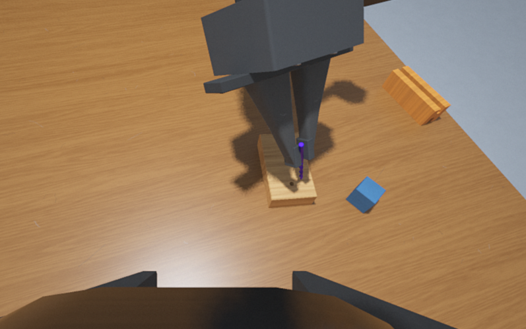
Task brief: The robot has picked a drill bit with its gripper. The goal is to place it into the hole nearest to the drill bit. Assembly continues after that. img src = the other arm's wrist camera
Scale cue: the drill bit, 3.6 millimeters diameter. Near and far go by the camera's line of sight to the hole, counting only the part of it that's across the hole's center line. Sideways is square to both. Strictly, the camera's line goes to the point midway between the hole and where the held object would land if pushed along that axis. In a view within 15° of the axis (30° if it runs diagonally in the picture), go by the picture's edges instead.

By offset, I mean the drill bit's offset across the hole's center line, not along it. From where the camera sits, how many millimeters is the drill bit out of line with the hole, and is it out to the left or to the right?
5 mm, to the right
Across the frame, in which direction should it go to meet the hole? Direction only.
left
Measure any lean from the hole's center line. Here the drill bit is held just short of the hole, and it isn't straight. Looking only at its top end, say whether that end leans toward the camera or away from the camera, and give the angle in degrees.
Toward the camera, 11.8°
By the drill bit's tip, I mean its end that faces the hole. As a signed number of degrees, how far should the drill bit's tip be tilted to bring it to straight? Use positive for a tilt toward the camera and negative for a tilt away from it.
+11.8°
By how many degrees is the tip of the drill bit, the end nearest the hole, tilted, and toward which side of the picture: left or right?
10.6° to the right
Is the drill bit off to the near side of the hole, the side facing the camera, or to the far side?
far
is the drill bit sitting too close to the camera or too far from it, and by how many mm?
too far from the camera, 8 mm
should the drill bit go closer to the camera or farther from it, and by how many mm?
closer to the camera, 8 mm
